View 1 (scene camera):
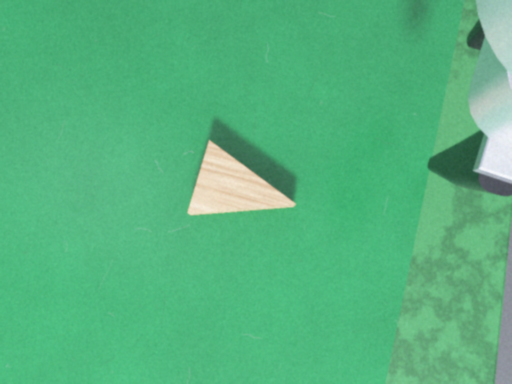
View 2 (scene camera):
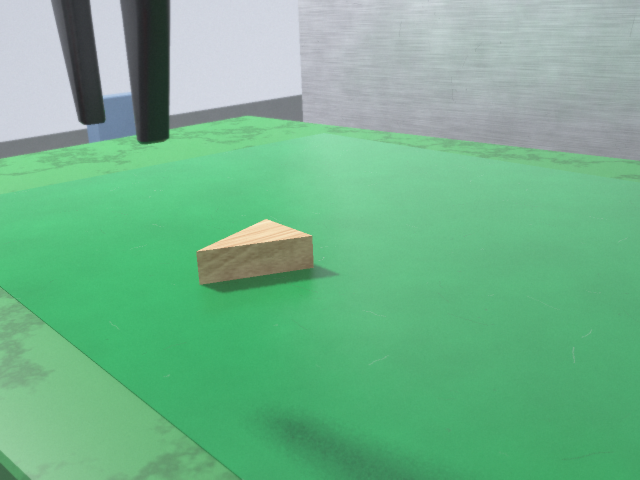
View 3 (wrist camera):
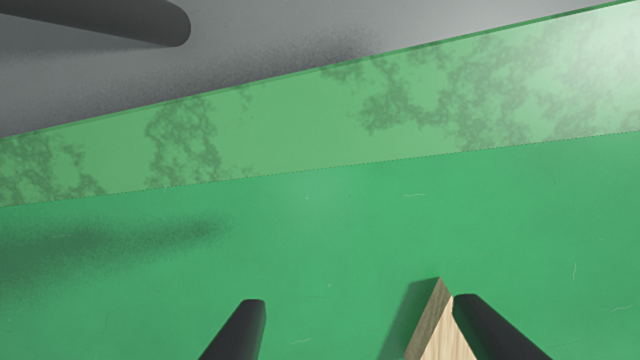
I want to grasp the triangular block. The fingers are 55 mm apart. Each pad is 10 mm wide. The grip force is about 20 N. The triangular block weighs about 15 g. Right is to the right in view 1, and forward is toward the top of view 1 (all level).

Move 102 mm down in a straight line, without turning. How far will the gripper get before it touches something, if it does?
About 96 mm
